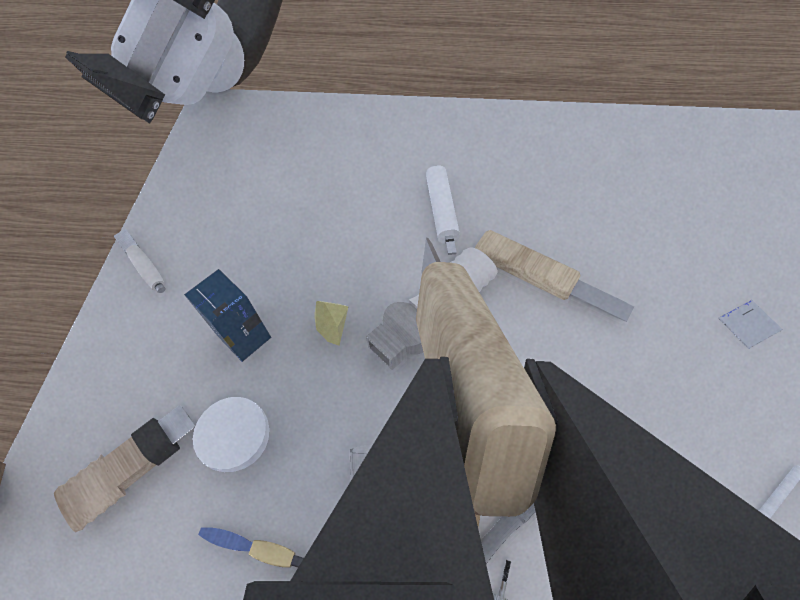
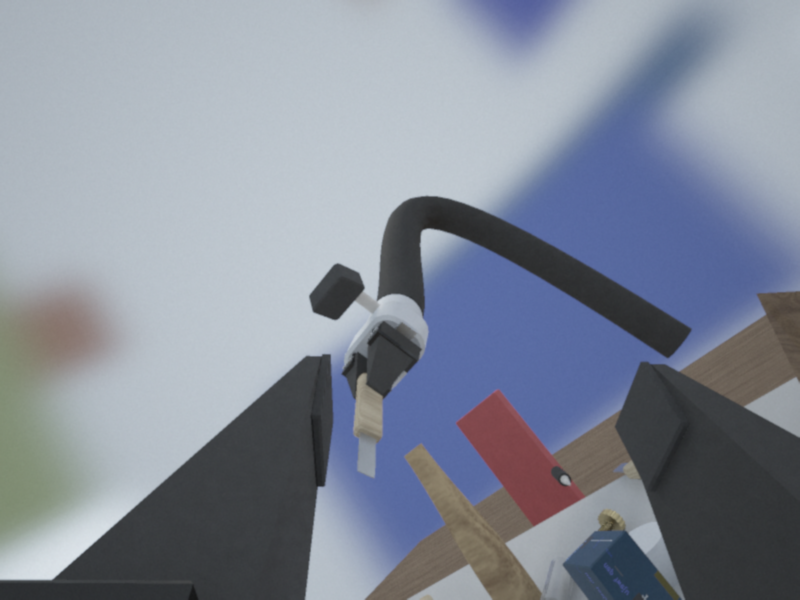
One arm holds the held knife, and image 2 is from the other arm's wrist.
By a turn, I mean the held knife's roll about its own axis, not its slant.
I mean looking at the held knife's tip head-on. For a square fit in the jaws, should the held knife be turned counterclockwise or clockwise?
clockwise
